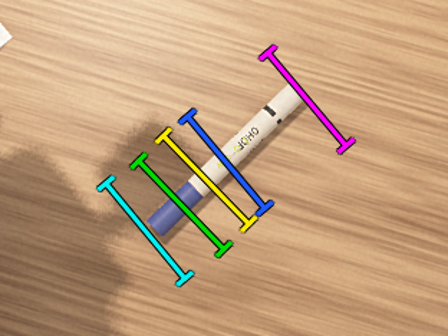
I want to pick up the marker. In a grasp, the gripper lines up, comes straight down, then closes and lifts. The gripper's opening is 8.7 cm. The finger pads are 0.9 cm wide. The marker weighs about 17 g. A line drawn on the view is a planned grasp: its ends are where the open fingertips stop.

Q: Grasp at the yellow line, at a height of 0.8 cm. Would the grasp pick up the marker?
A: Yes.
